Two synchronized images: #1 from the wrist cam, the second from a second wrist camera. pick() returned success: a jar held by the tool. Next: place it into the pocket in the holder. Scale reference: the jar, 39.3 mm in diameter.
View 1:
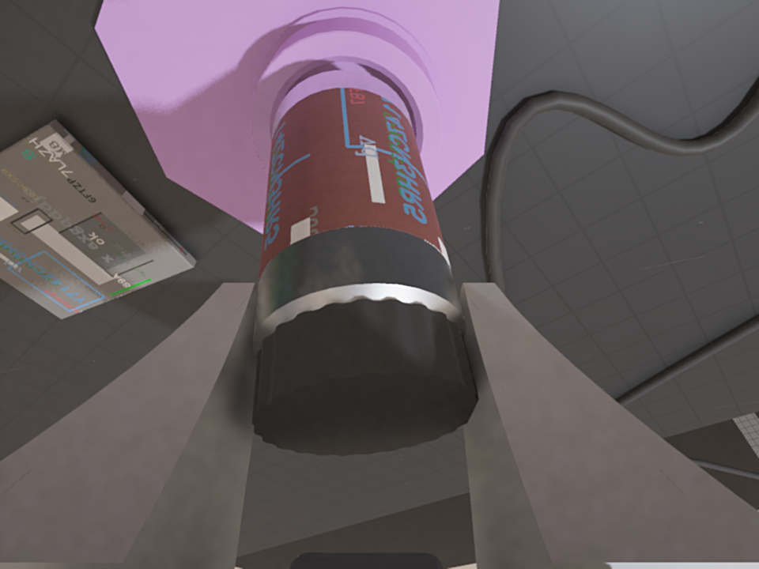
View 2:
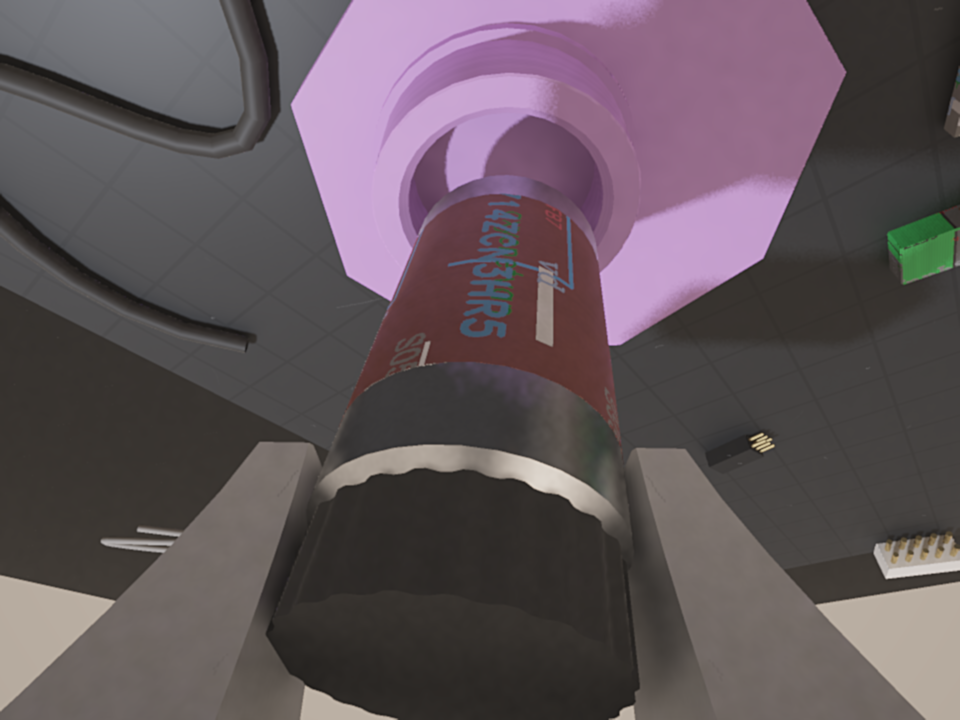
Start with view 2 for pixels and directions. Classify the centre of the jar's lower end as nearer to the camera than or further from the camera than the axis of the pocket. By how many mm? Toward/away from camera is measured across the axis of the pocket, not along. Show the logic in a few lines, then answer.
View 2: leading end at [506, 259], pocket at [505, 214]
View 1: leading end at [343, 136], pocket at [347, 139]
Let g be the gap along the axis, d the offset away from view 2's camera, and s the offset to the right in view 2
s ≈ -0.2 mm
In view 2 it looks 9.5 mm out along the axis: 0.57 g + 0.82 d = 9.5
In view 1 it looks -0.9 mm out along the axis: 0.42 g - 0.88 d + 0.24 s = -0.9
Solving: g = 9.1 mm, d = 5.3 mm
=> further, 5.3 mm

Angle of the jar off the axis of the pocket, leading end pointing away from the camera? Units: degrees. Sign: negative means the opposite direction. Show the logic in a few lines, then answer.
Leading end at [506, 259]
50 mm back along its center line: [482, 429]
If it were straight, that would be at [513, 460]
The difference has a component of 26.9 px nearer to the camera
At about 3.37 px/mm, that's 26.9 / 3.37 = 8.0 mm
Its tail end leans asin(8.0 / 50) = 9° that way, so its leading end points further from the camera
=> 9
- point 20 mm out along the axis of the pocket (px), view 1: [342, 171]
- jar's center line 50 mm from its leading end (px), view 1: [355, 268]
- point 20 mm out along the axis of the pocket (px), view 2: [507, 273]
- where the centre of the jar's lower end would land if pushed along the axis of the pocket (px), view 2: [505, 234]
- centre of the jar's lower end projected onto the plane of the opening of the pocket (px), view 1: [345, 123]
